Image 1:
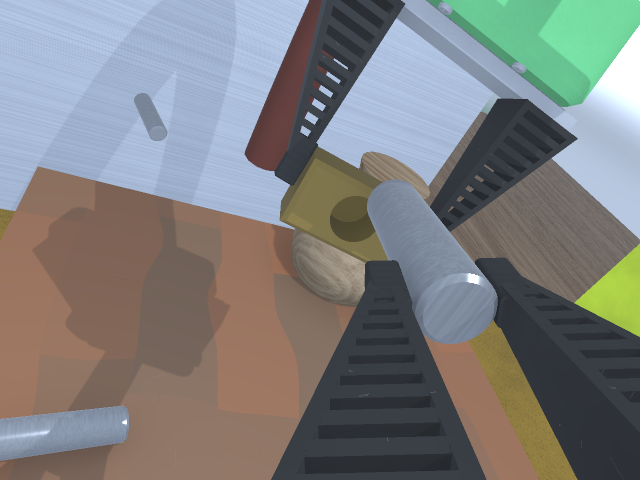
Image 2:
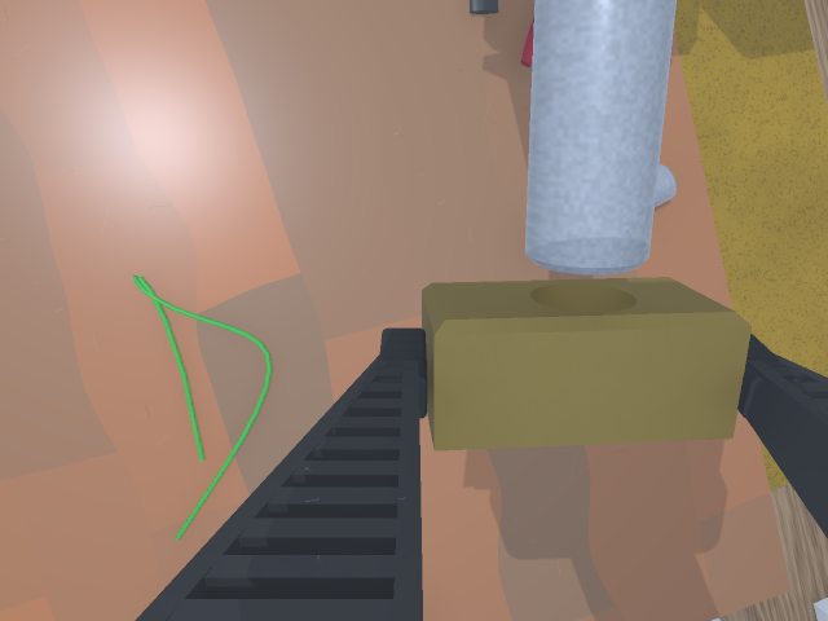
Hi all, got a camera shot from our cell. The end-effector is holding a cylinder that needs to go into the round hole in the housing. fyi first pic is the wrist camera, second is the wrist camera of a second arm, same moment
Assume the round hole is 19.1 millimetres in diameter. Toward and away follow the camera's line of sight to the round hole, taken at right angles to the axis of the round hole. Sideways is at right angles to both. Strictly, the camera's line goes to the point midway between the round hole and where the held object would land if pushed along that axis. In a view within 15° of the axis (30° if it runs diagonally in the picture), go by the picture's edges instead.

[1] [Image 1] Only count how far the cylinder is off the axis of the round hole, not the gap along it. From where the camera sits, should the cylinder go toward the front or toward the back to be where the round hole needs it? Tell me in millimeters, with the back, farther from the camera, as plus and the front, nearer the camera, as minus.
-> +4.7 mm
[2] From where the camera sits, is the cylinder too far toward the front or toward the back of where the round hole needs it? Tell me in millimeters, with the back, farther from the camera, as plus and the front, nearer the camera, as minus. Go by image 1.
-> -4.7 mm
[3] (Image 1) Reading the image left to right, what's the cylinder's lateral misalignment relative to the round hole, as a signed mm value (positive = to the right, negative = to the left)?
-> +14.8 mm
